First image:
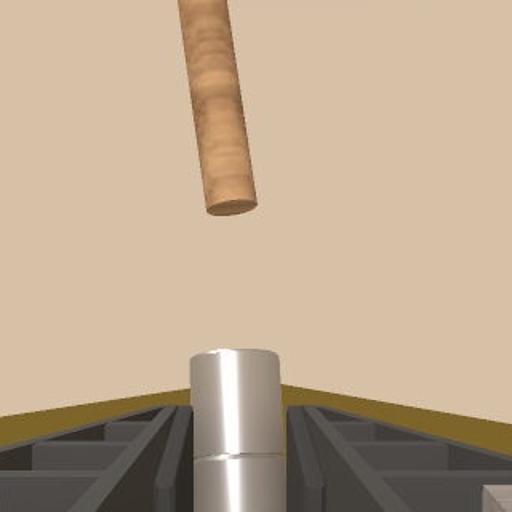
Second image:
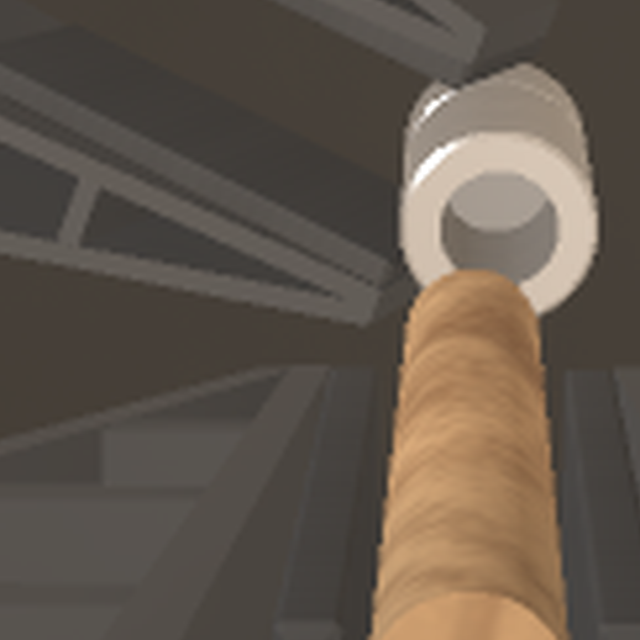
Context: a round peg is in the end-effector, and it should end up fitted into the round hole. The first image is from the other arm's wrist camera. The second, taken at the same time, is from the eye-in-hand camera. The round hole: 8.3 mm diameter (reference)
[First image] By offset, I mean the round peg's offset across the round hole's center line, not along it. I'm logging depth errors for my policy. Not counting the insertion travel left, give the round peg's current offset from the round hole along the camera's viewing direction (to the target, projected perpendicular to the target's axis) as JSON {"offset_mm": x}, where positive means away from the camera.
{"offset_mm": -1.9}
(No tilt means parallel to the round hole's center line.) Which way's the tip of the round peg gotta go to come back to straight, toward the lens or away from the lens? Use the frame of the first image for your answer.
Toward
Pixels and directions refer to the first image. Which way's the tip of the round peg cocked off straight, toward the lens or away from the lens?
Away
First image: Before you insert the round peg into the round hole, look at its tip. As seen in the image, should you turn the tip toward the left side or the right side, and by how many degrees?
The left side, 5 degrees
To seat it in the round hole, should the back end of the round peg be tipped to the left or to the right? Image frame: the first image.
right
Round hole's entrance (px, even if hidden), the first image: (234, 356)
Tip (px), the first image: (231, 207)
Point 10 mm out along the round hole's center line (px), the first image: (231, 293)
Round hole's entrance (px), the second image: (499, 229)
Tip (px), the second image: (472, 334)
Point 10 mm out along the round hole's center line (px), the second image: (501, 271)
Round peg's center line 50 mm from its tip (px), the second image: (470, 571)
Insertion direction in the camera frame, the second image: [-0.03, -0.18, 0.98]
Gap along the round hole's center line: 0.0233 m
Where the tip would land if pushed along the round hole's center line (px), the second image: (470, 228)
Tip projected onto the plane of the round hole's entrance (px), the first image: (238, 354)
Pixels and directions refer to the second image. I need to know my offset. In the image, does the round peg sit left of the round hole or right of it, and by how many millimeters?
Left of it, 2.0 mm
